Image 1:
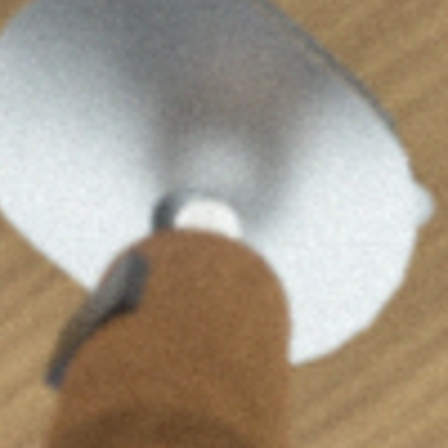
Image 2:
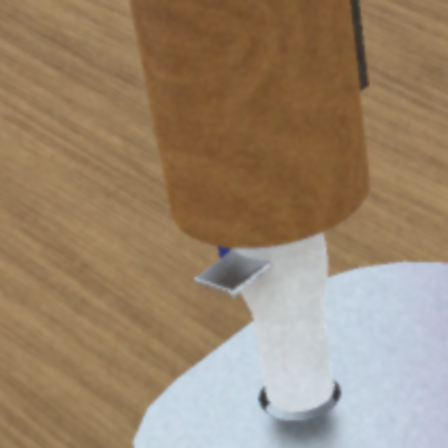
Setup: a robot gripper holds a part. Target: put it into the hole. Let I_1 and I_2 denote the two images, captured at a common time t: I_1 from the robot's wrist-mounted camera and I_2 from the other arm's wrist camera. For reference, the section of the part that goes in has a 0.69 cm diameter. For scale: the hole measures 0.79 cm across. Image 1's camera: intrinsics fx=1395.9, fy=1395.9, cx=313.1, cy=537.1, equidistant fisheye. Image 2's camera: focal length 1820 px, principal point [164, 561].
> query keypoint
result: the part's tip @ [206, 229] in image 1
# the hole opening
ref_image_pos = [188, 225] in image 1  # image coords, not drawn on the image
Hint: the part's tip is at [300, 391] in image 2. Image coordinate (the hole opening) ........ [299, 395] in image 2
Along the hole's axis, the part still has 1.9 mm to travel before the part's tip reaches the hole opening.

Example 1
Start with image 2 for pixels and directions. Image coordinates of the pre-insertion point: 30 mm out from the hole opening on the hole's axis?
[271, 131]
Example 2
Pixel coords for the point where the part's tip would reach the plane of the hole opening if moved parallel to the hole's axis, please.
[302, 407]
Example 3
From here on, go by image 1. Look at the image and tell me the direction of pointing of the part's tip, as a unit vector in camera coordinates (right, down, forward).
[0.00, -0.56, 0.83]
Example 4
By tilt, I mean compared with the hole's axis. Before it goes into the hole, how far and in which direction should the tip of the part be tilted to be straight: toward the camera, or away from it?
2° away from the camera
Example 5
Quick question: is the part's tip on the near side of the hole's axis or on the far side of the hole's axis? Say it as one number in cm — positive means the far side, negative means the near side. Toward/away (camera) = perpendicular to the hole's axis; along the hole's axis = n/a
-0.06
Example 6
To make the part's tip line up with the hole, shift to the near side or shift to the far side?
far side
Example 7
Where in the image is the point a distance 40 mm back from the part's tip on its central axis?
[174, 411]
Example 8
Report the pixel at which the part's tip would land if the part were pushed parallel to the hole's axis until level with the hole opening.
[208, 223]
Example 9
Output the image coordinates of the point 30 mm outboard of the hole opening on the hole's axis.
[163, 336]
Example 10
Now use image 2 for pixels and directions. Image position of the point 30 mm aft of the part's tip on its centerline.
[258, 124]
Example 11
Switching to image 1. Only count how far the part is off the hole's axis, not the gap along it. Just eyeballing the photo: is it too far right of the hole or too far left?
It's too far right.
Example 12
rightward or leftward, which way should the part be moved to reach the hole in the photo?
leftward
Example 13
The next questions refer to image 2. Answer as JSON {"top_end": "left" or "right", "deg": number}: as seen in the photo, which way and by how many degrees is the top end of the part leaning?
{"top_end": "left", "deg": 2}
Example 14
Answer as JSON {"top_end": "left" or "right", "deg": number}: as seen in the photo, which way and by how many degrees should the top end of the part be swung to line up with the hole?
{"top_end": "right", "deg": 2}
